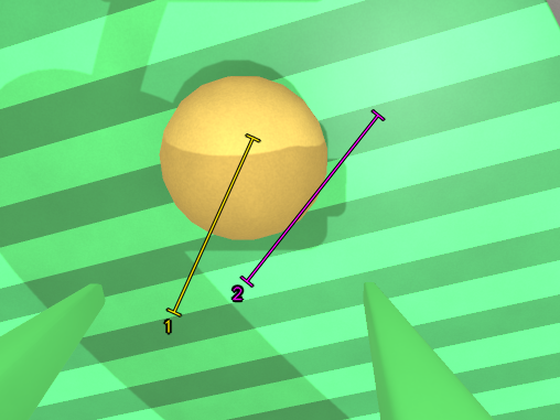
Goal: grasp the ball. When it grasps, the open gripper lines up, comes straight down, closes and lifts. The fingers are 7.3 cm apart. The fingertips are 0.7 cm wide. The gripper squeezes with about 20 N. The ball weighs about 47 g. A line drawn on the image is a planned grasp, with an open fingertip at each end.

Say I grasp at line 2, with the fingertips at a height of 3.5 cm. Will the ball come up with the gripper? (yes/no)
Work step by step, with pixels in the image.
Open fingertips: [246, 281] and [378, 115]
Way in: clear.
The fingers overlap it by 0.9 cm from their tips.
They meet a corner or a slope.
That's too steep for friction to hold.
Answer: no
